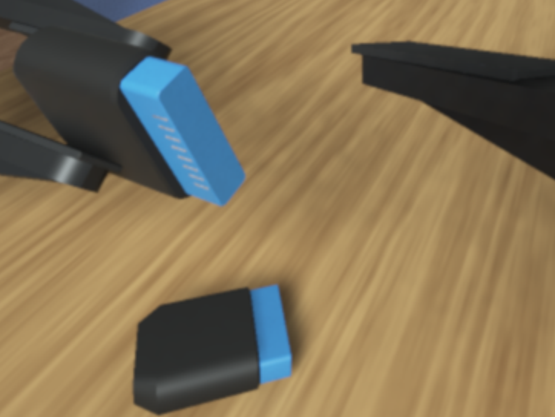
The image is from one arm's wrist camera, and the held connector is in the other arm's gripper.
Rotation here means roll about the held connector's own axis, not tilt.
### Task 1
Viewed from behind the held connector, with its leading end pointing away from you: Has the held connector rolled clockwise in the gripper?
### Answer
no
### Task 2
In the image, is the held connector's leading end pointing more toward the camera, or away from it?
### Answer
toward
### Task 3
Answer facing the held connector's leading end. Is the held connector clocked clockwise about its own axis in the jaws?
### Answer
yes
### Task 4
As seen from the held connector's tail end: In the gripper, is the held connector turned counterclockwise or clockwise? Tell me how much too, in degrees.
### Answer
counterclockwise, 25 degrees
